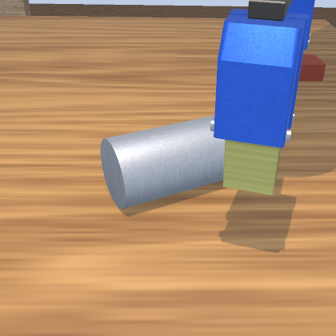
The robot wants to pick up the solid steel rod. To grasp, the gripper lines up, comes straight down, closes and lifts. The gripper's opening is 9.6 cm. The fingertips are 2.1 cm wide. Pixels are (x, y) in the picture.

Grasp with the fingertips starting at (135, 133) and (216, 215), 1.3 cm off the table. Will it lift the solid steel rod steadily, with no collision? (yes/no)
yes
